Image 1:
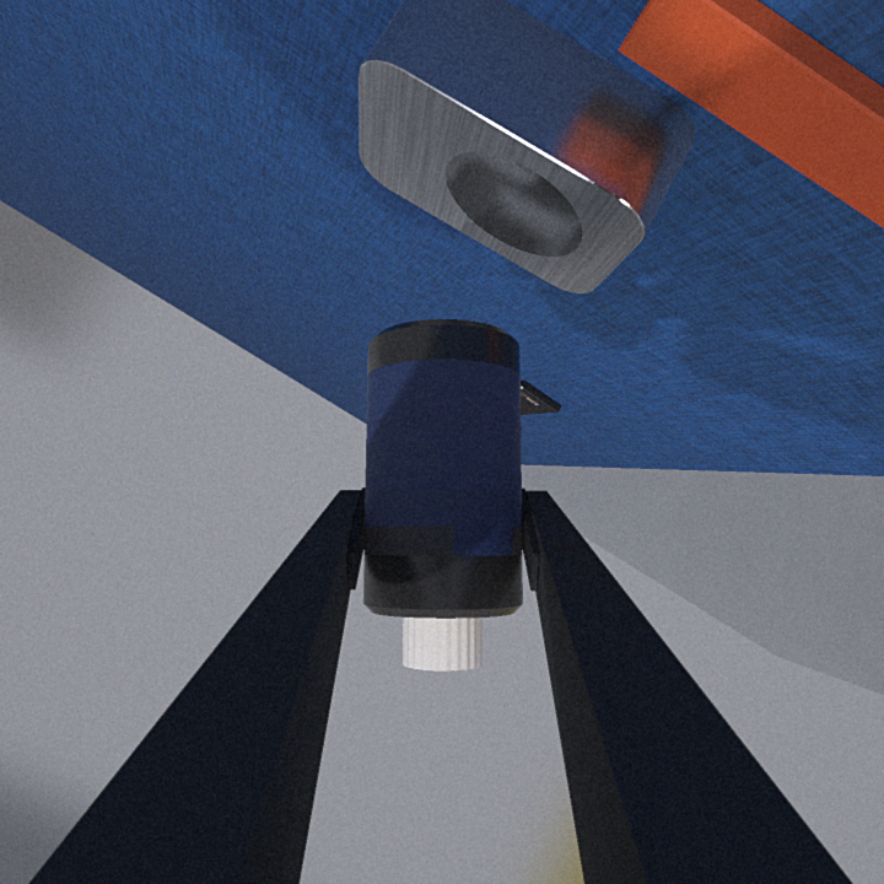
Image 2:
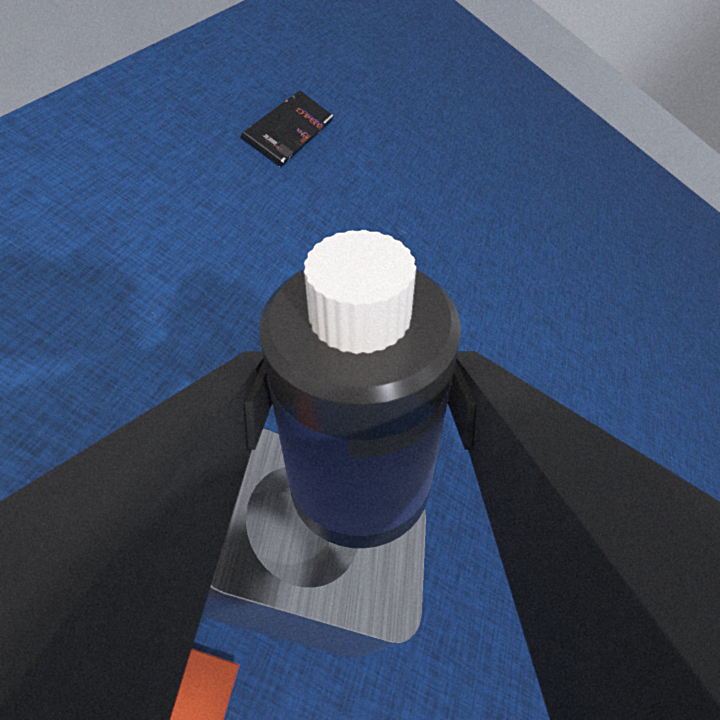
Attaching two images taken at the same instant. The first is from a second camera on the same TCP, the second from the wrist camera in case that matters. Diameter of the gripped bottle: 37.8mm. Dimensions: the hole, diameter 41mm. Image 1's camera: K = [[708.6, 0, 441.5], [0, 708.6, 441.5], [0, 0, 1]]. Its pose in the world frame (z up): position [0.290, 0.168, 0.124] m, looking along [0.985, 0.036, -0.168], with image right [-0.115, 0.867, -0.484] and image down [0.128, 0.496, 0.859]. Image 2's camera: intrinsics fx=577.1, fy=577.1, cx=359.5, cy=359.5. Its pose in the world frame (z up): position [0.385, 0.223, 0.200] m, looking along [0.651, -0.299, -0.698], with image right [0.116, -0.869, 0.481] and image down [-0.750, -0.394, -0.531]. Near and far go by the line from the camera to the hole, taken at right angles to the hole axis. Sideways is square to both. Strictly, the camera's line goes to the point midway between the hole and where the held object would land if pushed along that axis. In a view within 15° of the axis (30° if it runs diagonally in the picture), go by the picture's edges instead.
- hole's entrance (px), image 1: (512, 208)
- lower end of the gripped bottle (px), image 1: (444, 340)
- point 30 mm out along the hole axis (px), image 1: (458, 300)
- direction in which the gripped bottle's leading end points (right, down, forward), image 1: [0.00, -0.99, 0.15]
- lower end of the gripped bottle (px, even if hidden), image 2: (360, 484)
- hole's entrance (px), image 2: (305, 523)
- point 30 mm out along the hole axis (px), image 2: (347, 489)
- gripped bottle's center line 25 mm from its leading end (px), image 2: (360, 435)
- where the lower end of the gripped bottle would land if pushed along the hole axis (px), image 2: (297, 534)
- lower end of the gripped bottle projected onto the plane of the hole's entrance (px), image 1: (523, 204)
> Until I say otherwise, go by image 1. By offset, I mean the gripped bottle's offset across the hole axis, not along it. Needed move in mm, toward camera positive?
-5 mm
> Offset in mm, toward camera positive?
5 mm
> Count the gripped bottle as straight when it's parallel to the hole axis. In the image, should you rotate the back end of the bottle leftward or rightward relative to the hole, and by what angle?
Leftward, 28.7°
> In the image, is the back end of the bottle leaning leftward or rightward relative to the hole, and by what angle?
Rightward, 28.7°
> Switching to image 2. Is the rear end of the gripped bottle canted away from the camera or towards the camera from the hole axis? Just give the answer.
towards
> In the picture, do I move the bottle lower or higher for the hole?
Move it higher in the picture.
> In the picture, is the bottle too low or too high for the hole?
It's too low in the picture.
